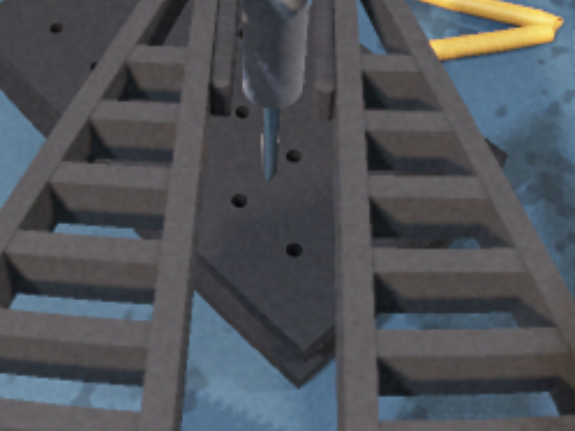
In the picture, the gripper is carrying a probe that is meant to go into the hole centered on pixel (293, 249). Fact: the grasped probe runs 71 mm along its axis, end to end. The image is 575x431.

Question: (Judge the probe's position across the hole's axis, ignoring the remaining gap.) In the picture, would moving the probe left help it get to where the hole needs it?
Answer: No
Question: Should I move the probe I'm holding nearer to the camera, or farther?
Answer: I should move it farther.
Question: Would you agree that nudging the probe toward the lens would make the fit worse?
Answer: Yes
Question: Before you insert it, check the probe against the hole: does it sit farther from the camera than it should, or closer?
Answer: Closer
